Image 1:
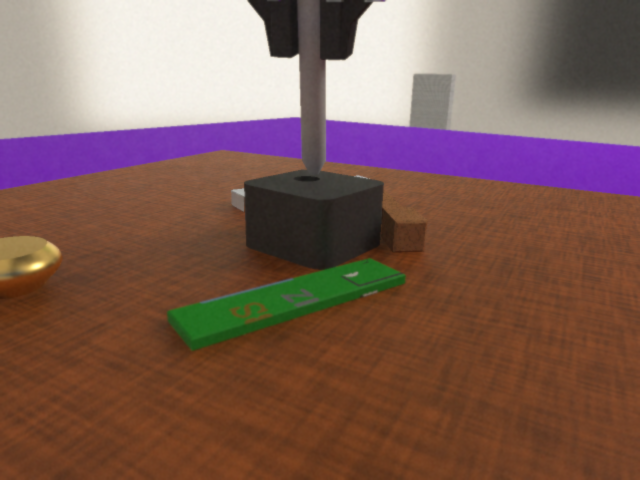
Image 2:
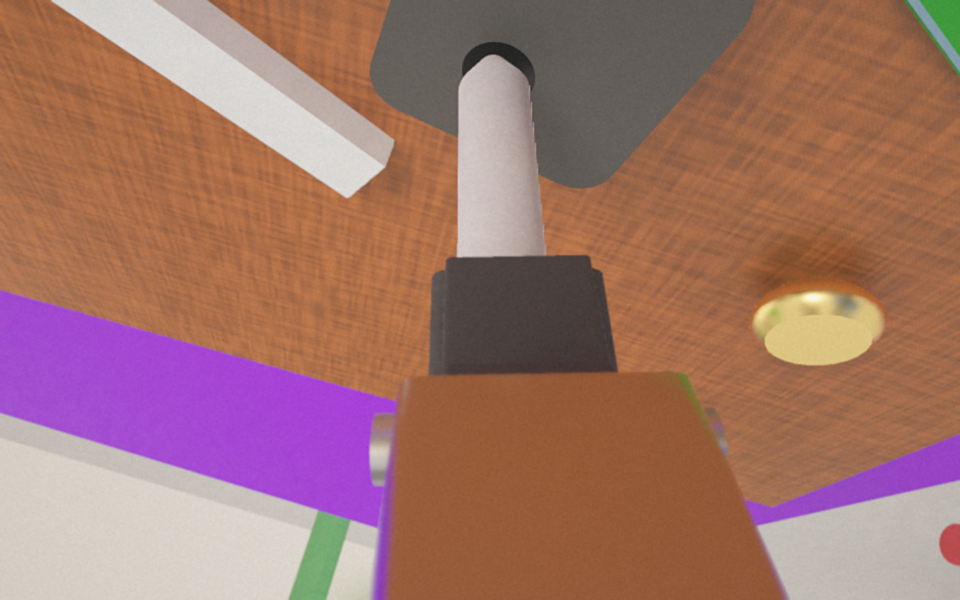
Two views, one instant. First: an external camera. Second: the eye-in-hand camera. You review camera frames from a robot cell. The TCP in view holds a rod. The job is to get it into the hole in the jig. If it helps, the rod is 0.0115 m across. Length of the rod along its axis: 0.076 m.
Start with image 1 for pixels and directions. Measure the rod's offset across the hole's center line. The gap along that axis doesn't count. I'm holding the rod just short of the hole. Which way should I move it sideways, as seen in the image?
Left.
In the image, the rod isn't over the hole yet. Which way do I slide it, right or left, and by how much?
Left, 3.6 mm
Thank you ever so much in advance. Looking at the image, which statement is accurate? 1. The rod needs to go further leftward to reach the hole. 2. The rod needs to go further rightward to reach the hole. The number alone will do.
1
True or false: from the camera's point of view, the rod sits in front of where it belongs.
True
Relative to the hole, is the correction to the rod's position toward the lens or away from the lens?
Away from the lens
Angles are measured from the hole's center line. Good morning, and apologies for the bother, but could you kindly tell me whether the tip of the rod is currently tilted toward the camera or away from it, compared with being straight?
Away
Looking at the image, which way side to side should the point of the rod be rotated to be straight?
Left
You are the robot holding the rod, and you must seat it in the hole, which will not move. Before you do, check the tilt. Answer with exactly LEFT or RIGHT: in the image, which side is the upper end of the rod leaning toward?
LEFT
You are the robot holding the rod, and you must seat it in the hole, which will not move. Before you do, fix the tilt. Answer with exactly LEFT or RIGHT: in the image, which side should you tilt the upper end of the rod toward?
RIGHT
